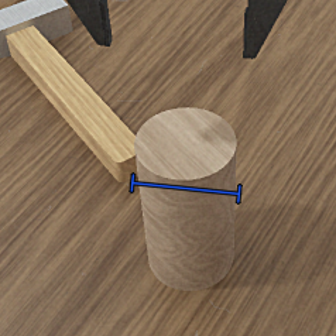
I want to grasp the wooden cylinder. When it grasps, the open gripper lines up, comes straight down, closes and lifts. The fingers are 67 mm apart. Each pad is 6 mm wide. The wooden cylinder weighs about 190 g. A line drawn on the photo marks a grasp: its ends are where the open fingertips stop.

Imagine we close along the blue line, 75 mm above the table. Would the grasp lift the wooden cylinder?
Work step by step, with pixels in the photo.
Open fingertips: (132, 182) and (239, 193)
Way in: clear.
The fingers overlap it by 37 mm from their tips.
Width at the pads: 59 mm
Once gripped, the pads press on it head-on.
Weight: about 190 g
Center of mass: (188, 203), 4 mm horizontally from the middle of where it's gripped
The pads can hold that.
Answer: Yes
